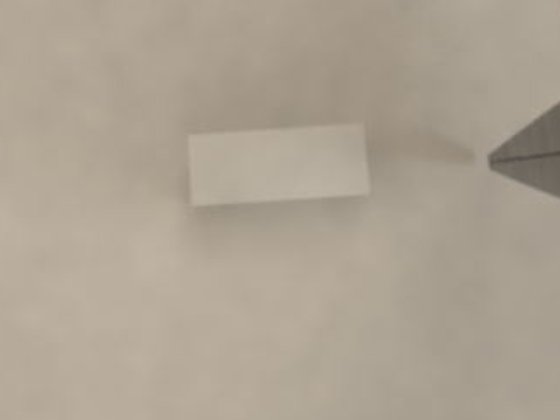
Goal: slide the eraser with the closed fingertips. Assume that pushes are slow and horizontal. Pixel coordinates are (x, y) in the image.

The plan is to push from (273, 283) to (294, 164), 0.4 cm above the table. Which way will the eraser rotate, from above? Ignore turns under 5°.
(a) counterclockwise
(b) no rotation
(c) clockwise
a
